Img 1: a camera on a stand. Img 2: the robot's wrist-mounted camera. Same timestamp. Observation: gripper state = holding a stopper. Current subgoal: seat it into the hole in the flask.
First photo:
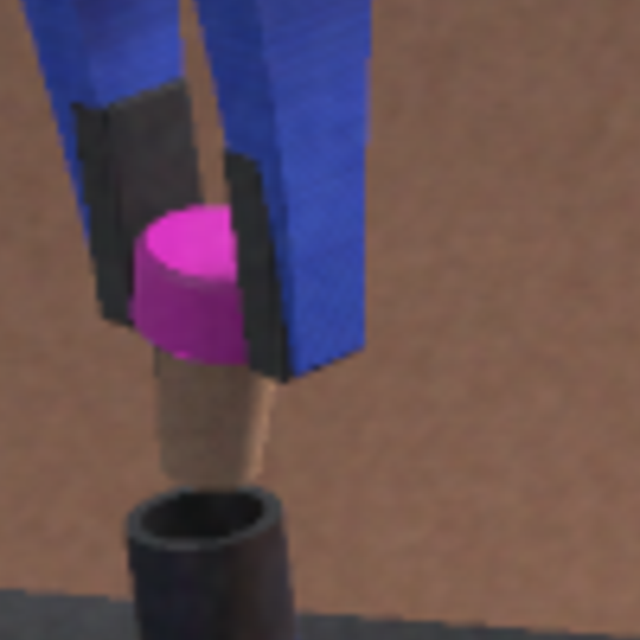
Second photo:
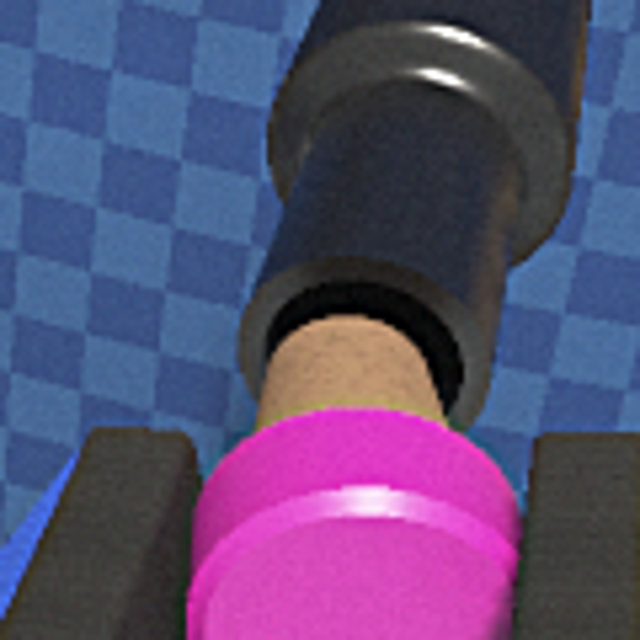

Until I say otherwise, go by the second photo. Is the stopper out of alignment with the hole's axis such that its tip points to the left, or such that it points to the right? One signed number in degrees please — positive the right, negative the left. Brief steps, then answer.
Tip at [347, 388]
20 mm back along its center line: [359, 559]
If it were straight, that would be at [295, 579]
The difference has a component of 56.6 px to the right
At about 17.68 px/mm, that's 56.6 / 17.68 = 3.2 mm
Its tail end leans asin(3.2 / 20) = 9° that way, so its tip points to the left
Answer: -9
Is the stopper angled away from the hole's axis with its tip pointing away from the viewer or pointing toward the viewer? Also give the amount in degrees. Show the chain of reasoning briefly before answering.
If it were straight, the stopper would be seen about 37° from end-on
It's seen about 30° from end-on
Its tail end leans 37 - 30 = 7° toward the viewer, so its tip points away from the viewer
Answer: away, 7 degrees
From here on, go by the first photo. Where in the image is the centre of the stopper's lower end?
[208, 466]
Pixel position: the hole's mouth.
[203, 515]
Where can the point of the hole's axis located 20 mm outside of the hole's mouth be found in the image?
[181, 350]
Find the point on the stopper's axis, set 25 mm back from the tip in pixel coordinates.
[222, 266]
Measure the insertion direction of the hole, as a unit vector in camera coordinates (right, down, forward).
[0.08, 0.90, 0.42]
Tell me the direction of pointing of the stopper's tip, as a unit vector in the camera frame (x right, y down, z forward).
[-0.10, 0.86, 0.50]
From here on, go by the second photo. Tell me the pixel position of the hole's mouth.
[363, 363]
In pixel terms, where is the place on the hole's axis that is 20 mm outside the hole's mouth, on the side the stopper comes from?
[314, 543]
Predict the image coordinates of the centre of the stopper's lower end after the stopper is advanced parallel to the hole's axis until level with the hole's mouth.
[359, 344]
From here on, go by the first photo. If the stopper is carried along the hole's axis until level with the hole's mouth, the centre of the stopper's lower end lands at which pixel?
[214, 510]
